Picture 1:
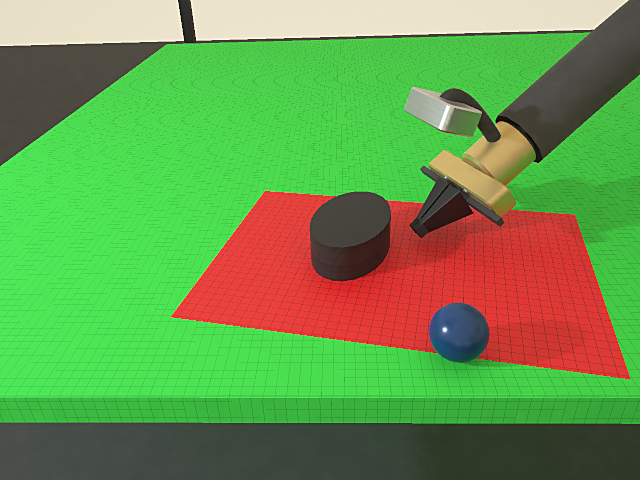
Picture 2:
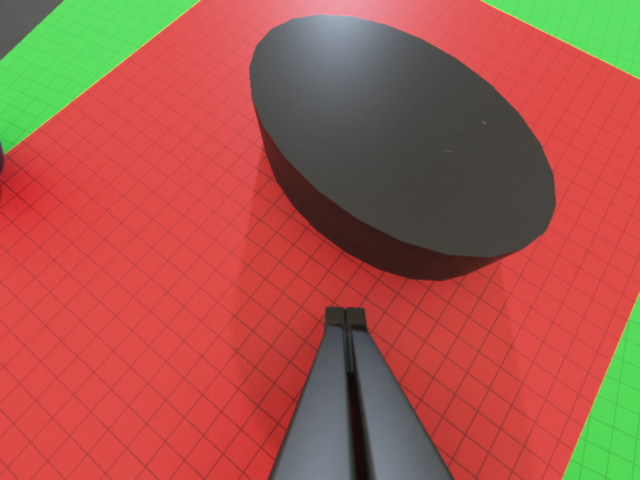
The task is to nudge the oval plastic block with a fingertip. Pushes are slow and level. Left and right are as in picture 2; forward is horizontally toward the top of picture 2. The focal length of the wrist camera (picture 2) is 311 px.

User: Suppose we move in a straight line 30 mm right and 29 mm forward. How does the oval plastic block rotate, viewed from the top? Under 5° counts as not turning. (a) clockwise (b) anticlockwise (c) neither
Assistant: b
